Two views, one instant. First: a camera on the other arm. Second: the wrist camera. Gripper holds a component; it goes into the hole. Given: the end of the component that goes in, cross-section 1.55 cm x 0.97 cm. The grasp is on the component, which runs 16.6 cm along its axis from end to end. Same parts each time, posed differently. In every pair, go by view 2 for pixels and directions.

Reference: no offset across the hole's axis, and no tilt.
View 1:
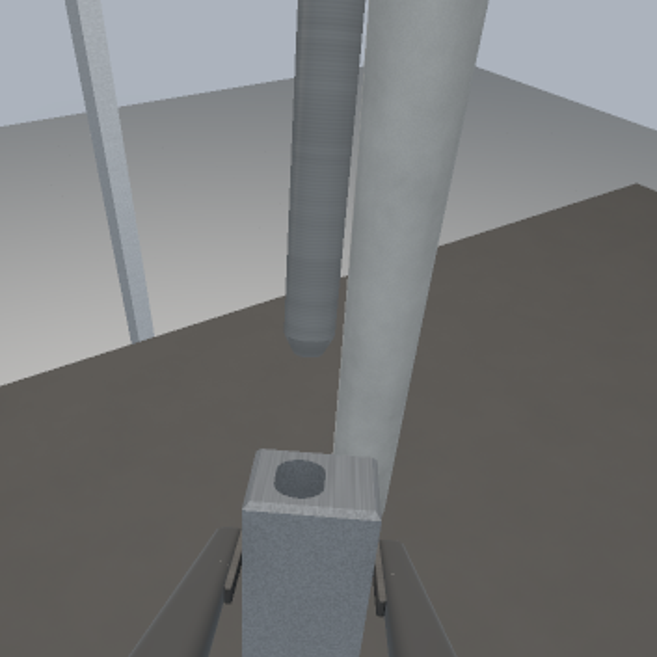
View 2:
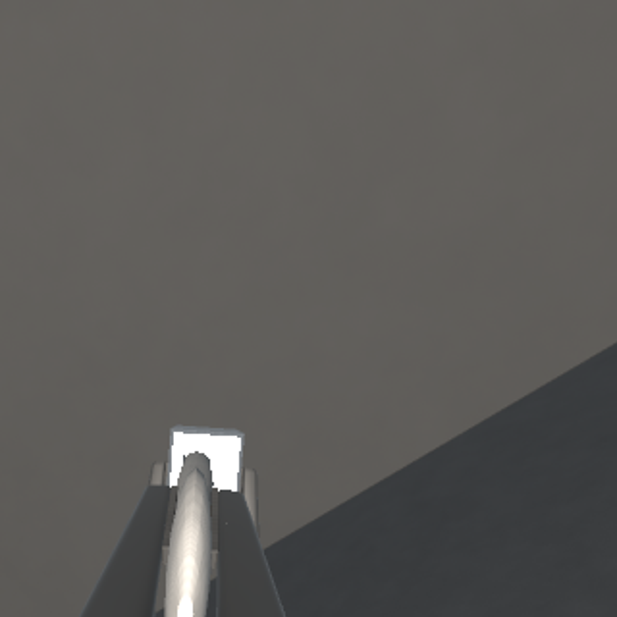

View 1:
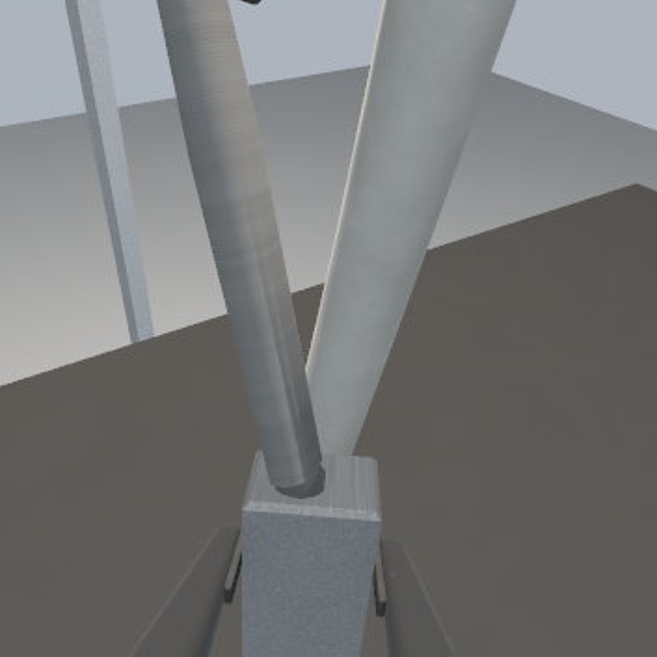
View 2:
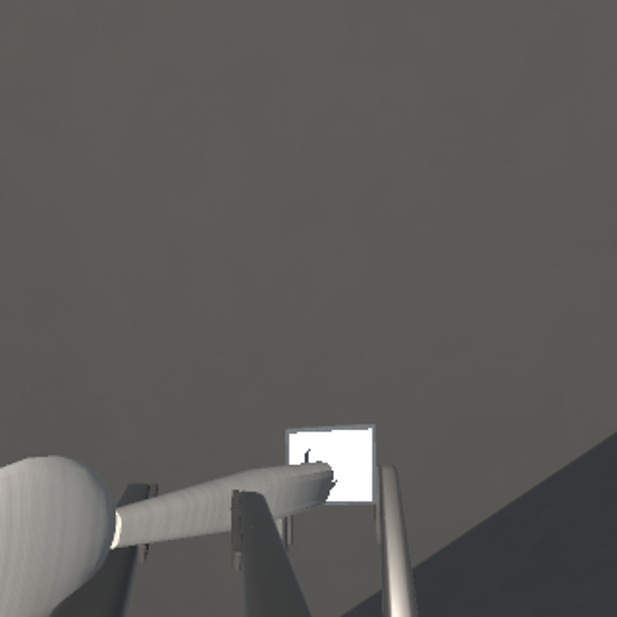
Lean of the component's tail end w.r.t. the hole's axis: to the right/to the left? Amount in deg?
15° left
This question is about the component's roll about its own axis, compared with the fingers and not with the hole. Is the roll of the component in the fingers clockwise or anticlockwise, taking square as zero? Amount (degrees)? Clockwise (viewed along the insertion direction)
7° clockwise
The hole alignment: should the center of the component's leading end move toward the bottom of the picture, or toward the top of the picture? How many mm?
4.7 mm up
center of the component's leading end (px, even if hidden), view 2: (321, 483)
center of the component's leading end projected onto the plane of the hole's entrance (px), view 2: (321, 482)

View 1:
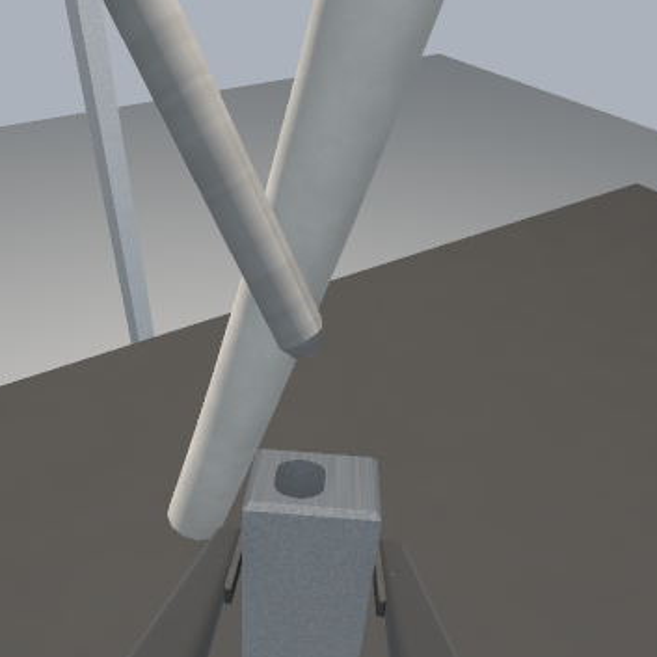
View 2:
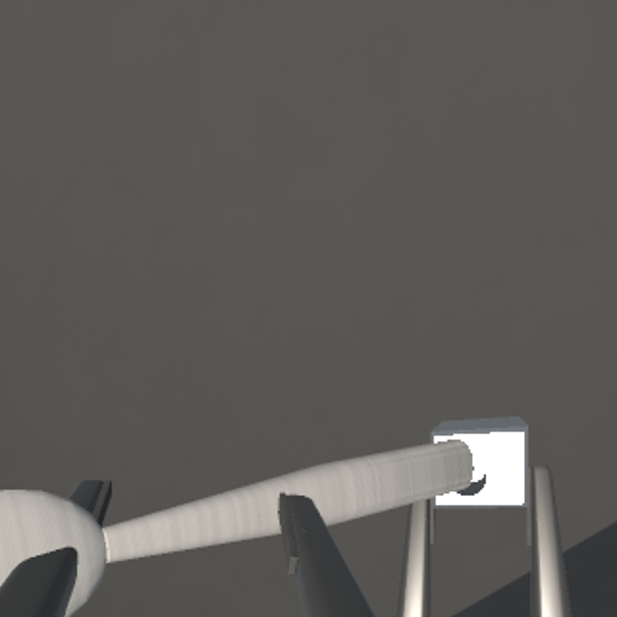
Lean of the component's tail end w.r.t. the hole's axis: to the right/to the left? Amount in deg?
29° left
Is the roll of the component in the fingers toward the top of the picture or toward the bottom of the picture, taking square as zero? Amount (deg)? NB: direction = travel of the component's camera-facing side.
20° up
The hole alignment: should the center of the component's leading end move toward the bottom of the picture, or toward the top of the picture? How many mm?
6.0 mm down
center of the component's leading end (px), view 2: (464, 462)
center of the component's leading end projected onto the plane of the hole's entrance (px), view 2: (466, 453)

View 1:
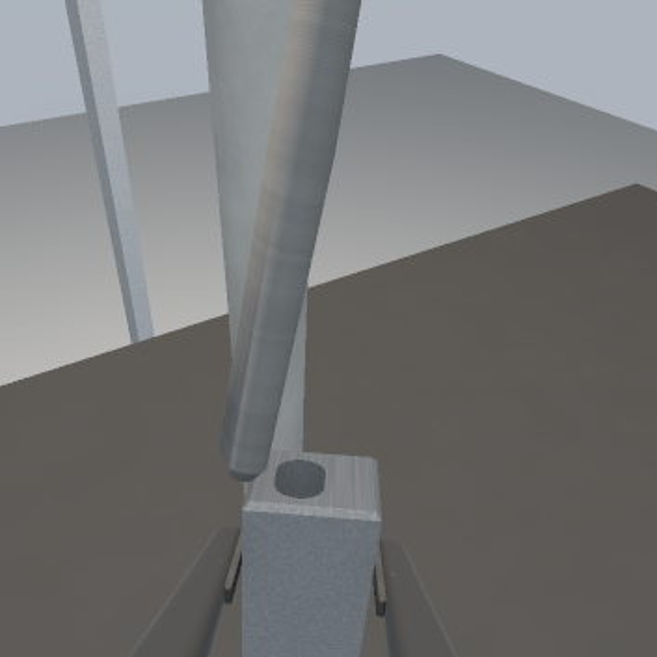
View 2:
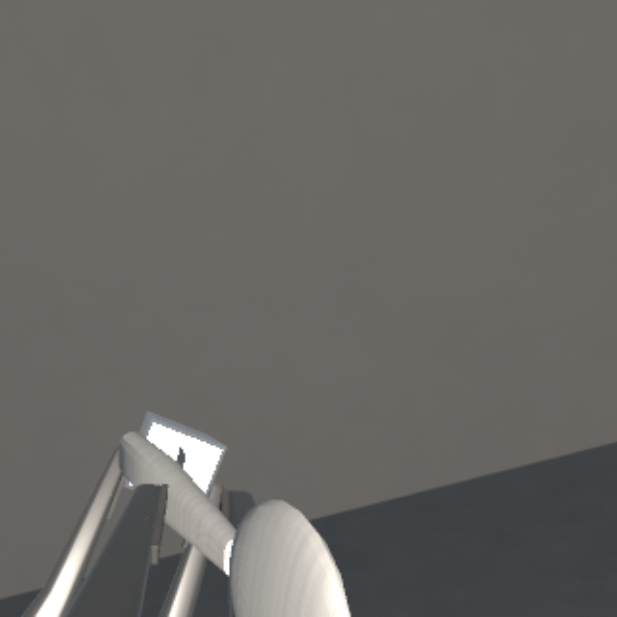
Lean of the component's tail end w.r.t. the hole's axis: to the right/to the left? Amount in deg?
9° right
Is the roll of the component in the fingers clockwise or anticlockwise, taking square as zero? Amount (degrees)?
1° clockwise
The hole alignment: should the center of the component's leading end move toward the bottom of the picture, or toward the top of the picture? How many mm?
4.9 mm down
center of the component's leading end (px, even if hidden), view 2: (130, 452)
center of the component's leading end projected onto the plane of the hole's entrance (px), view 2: (130, 452)

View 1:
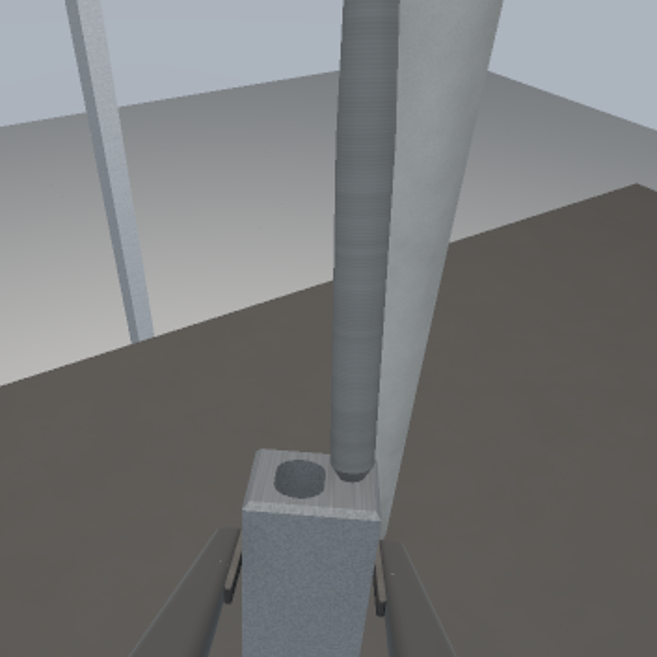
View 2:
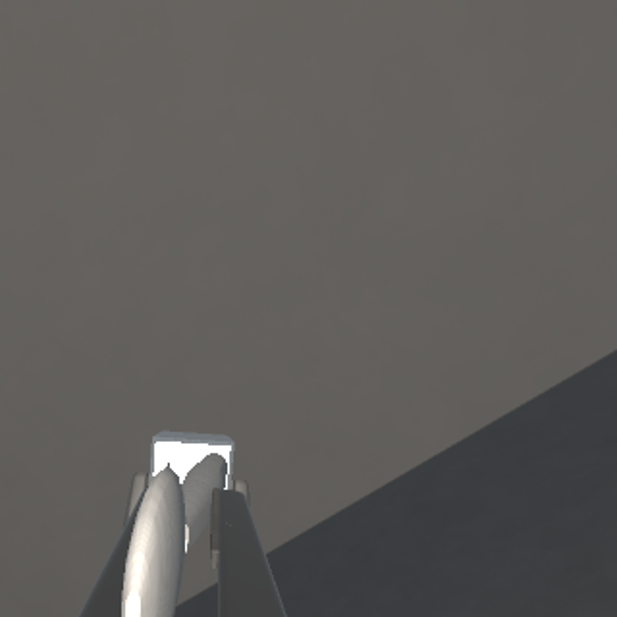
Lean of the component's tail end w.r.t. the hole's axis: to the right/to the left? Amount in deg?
4° left
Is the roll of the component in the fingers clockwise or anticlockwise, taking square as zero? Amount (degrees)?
0°
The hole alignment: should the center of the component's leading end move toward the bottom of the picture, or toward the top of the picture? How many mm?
1.8 mm down
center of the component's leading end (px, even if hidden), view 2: (213, 473)
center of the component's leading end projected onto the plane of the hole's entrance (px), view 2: (213, 473)

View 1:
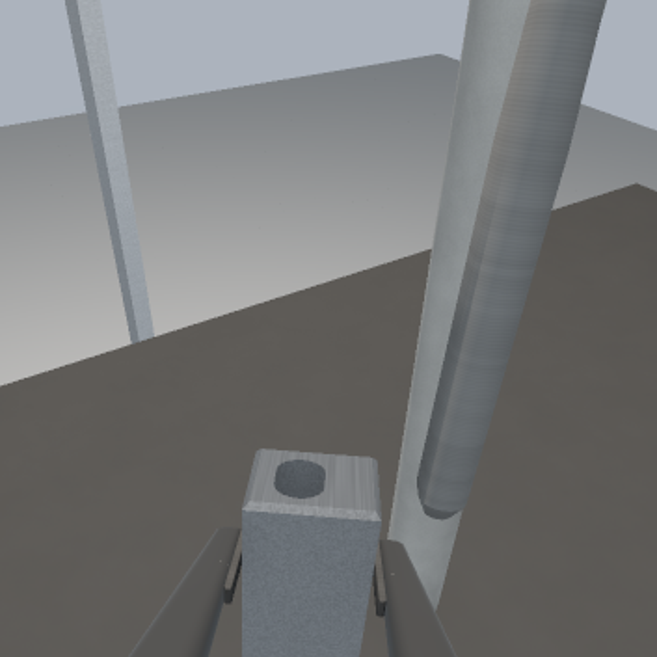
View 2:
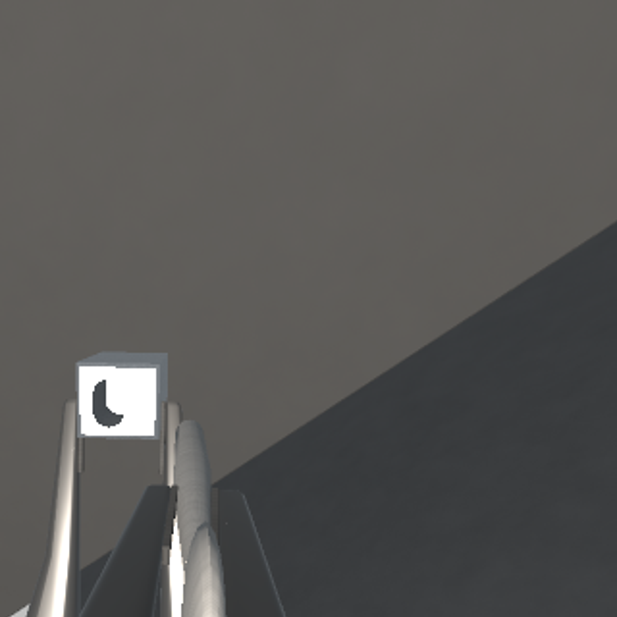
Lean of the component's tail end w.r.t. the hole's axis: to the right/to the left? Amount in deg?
1° right
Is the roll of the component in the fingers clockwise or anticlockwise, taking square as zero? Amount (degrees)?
1° anticlockwise
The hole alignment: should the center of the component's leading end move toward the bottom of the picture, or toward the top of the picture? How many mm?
12.3 mm up
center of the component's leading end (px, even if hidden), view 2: (188, 439)
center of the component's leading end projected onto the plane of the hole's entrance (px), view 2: (188, 438)
